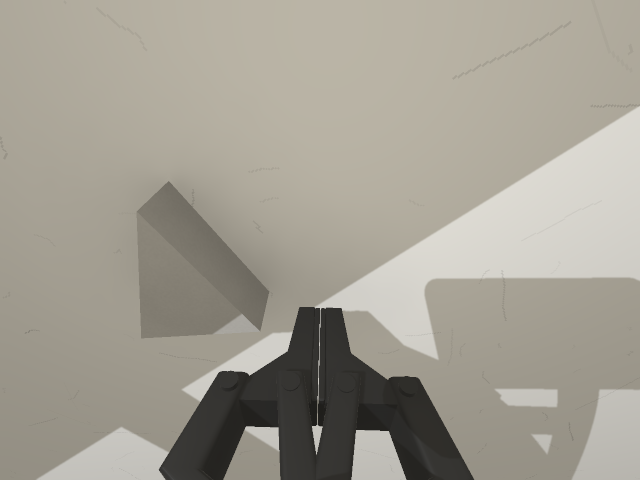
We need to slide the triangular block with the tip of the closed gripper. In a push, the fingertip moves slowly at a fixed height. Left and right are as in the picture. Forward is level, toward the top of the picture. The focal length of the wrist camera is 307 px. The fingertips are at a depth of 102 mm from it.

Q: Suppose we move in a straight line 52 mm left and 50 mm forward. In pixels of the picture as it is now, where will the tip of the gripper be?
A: (107, 178)

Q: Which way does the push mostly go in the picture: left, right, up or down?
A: left

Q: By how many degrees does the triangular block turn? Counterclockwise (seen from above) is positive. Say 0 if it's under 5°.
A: 13

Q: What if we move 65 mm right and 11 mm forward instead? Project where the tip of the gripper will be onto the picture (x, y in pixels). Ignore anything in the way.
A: (530, 300)
